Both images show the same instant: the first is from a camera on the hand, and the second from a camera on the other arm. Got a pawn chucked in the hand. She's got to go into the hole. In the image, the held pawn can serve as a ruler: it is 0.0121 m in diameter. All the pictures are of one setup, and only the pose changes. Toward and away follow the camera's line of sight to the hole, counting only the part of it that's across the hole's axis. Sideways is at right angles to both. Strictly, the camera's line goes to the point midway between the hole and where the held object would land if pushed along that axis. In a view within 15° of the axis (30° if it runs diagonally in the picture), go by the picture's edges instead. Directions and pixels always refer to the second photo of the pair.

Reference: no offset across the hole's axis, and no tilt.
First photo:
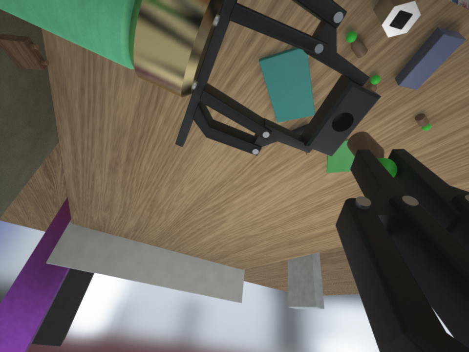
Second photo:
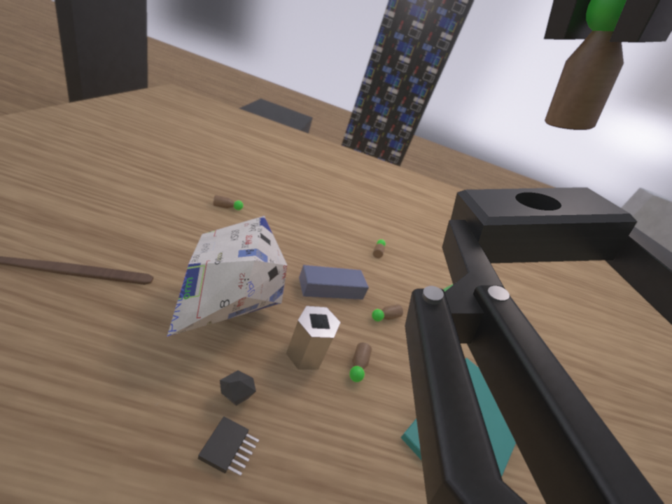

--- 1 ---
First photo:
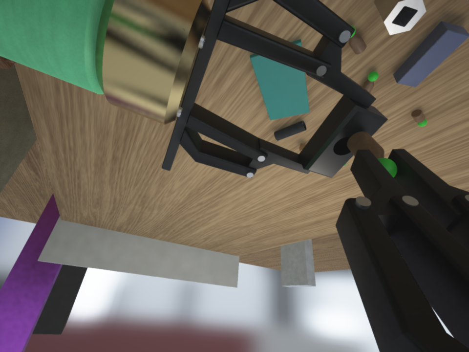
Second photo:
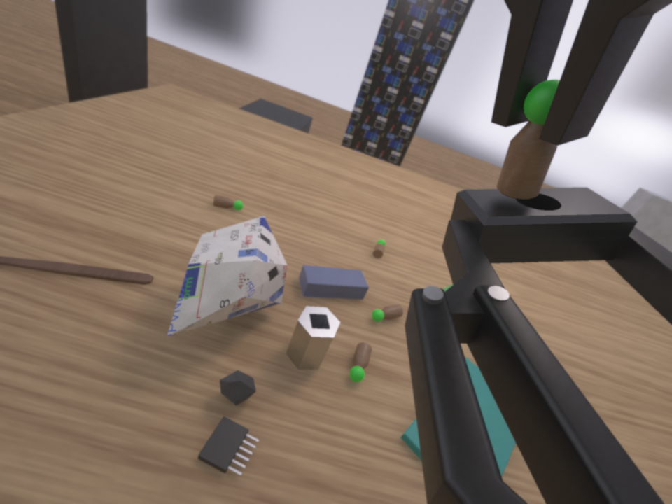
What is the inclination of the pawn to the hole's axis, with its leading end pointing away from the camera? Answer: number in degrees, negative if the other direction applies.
5
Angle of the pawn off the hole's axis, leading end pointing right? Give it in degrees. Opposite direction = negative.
0
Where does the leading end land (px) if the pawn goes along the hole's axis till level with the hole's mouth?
(514, 198)

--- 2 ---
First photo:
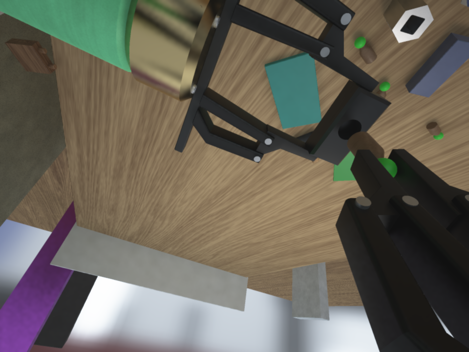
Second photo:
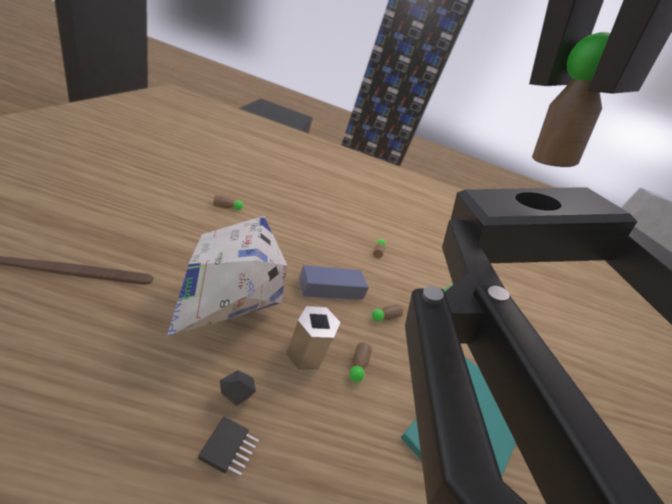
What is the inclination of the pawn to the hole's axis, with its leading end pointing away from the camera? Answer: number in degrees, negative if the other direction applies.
-2
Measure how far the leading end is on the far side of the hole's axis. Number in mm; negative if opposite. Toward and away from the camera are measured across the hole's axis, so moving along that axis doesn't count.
0.4
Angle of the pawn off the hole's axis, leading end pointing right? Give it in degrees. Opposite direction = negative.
1
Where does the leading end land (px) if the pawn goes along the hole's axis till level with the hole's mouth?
(538, 200)
